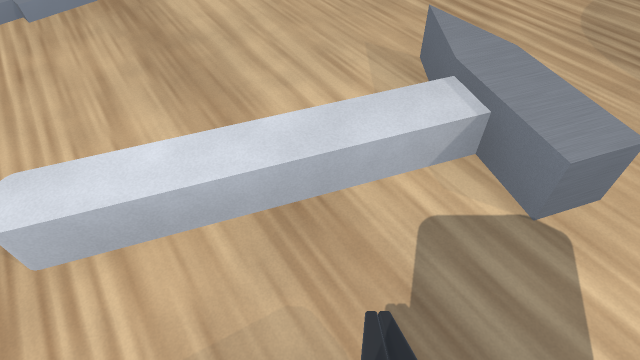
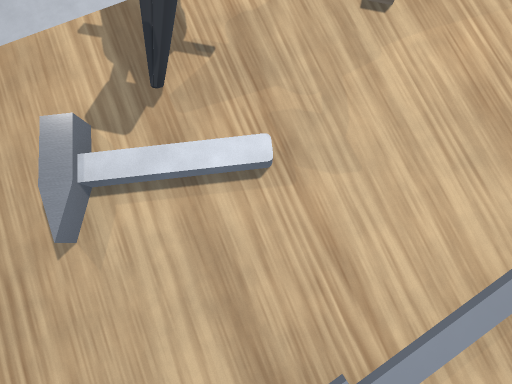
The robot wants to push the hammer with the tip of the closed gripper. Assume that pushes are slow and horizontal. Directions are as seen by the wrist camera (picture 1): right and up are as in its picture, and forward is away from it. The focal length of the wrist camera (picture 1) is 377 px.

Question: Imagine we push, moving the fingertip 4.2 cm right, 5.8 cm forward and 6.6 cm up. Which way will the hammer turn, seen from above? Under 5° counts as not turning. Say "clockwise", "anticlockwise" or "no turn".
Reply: clockwise

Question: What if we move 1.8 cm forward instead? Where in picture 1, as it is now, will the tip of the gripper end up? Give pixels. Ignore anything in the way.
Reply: [367, 310]
